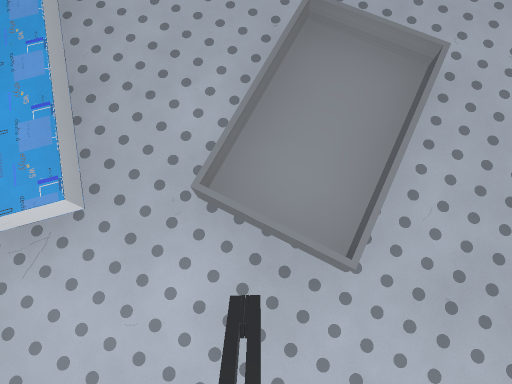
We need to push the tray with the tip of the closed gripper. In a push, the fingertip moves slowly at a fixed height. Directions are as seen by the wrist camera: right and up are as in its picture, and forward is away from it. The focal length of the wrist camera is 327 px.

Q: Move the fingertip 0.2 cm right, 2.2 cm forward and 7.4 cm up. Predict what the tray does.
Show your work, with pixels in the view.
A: The push goes from [245, 301] to [250, 171].
In the view, it goes mostly up.
The center of mass is at [323, 123]. Projected to the push's height, it's at [326, 116].
The push's line passes left of the center of mass.
Pushing up, left of the center of mass, turns it clockwise.
Answer: It slides, and turns clockwise by about 10° (seen from above).

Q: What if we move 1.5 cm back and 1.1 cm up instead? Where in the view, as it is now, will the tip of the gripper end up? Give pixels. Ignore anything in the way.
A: [244, 289]
